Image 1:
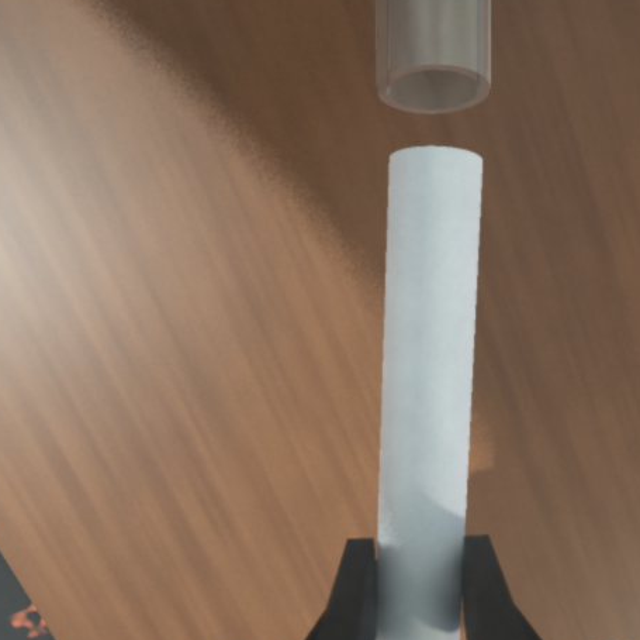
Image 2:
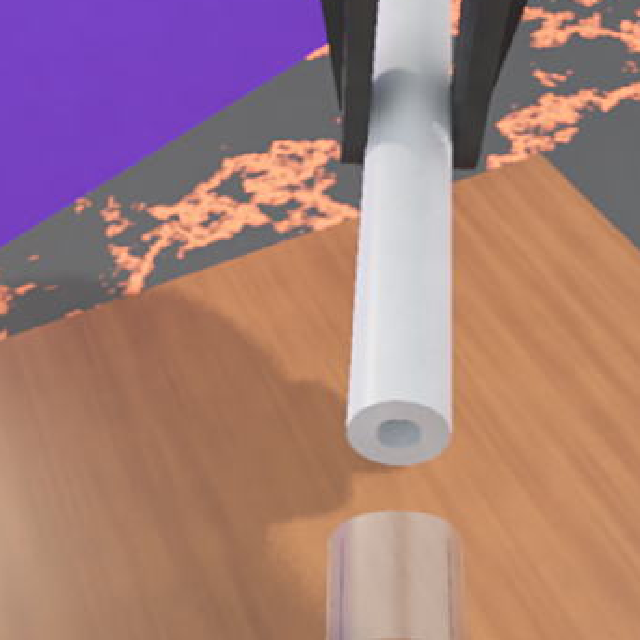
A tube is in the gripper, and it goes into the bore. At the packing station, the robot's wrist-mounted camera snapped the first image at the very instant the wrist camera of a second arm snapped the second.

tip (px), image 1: [435, 160]
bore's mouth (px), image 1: [433, 90]
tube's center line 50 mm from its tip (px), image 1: [422, 505]
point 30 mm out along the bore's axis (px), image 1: [433, 294]
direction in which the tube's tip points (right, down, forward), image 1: [0.04, -0.99, -0.14]
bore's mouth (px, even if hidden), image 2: [395, 544]
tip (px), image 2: [398, 434]
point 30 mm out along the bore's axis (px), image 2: [393, 359]
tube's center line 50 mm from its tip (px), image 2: [407, 175]
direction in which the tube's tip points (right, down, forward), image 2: [-0.04, 0.86, -0.51]
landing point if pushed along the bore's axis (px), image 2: [399, 517]
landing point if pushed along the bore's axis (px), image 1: [435, 70]

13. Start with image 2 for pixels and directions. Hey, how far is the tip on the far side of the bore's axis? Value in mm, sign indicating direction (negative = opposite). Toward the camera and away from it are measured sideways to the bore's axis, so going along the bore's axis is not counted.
-6.9

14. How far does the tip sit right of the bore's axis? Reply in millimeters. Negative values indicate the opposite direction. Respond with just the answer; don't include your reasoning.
+0.6

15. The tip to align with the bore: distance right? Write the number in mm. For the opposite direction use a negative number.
-0.6

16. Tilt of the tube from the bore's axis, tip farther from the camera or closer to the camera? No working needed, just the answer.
closer

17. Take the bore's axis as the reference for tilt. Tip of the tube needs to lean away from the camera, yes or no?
Yes

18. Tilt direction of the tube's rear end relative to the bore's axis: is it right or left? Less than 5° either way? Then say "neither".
neither

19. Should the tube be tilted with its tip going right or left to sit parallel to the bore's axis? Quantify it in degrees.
right, 2.1°
